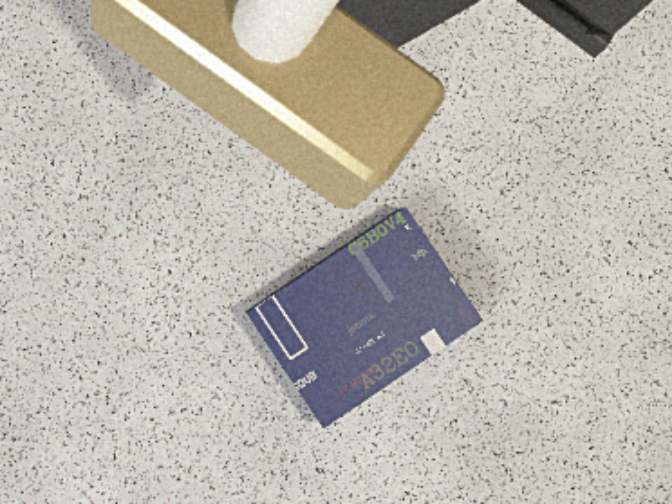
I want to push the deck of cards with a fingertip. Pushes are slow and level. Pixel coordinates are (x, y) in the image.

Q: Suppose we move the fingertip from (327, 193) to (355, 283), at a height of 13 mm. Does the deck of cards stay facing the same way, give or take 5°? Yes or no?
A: Yes
